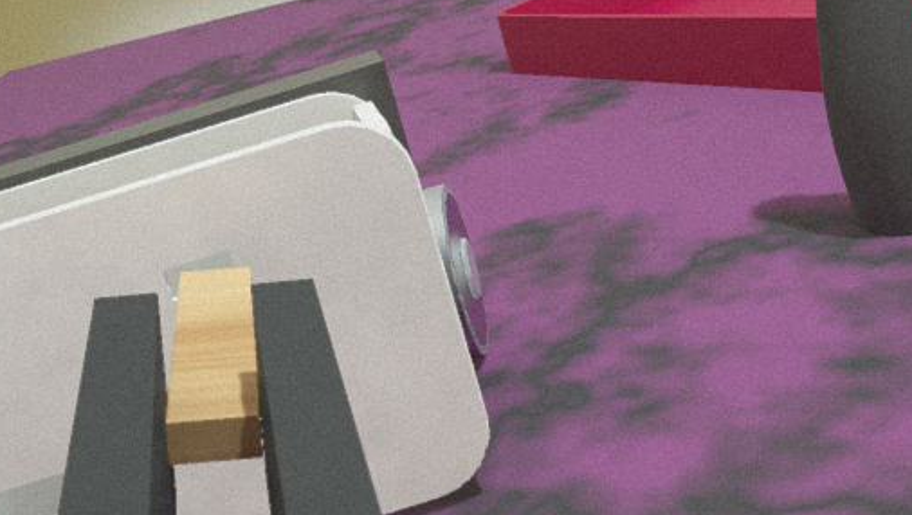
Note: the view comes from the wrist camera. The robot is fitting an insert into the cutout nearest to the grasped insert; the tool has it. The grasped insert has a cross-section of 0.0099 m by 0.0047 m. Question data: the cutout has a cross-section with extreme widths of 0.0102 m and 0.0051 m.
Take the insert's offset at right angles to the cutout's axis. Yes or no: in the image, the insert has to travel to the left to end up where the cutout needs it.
Yes
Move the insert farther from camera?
Yes
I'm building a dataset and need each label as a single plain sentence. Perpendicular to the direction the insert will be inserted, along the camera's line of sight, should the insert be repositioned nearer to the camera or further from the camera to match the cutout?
It should be repositioned further from the camera.
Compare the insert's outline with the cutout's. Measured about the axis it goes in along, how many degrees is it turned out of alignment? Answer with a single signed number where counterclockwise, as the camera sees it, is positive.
-12.6 degrees
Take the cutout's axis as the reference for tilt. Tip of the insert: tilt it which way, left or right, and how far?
1.7° to the left
